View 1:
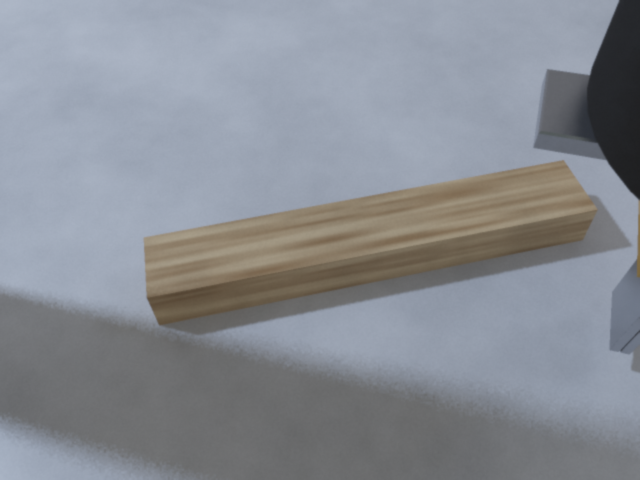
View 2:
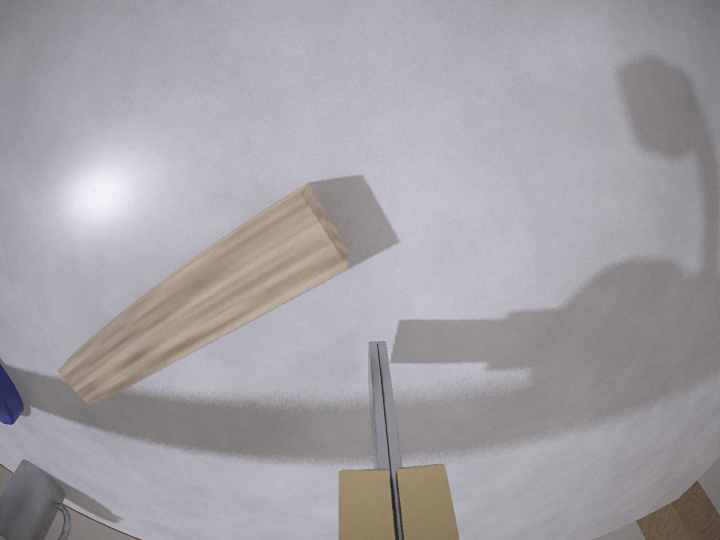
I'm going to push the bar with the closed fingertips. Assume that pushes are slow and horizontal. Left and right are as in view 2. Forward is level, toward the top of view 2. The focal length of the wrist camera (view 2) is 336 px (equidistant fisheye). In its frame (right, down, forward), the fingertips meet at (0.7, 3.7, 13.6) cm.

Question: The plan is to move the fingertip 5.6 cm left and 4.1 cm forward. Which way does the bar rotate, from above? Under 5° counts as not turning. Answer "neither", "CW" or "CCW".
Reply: CCW
